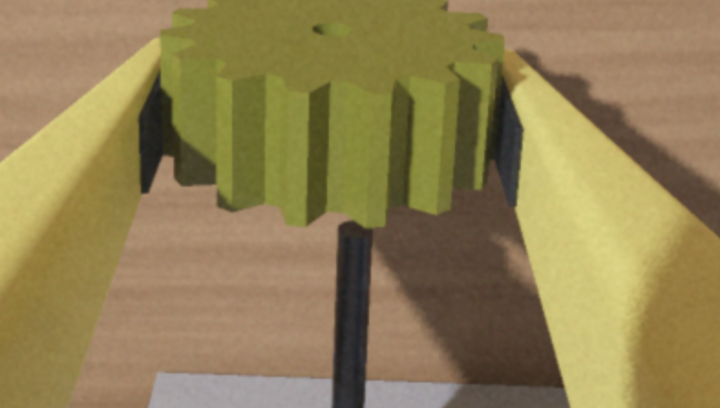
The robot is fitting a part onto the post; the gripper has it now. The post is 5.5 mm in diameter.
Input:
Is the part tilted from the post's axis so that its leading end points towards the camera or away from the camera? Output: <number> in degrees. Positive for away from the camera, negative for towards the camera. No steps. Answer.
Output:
0
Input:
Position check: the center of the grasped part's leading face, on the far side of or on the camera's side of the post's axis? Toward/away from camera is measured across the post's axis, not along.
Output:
camera's side
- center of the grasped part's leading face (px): (328, 146)
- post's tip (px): (355, 229)
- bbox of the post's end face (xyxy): [337, 220, 373, 238]
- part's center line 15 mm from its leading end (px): (331, 50)
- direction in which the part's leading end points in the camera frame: [-0.03, 0.95, 0.31]
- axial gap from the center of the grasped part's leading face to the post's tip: 15.1 mm
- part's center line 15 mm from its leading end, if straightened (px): (331, 50)
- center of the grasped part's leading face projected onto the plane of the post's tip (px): (325, 237)
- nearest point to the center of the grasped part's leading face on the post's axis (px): (358, 139)
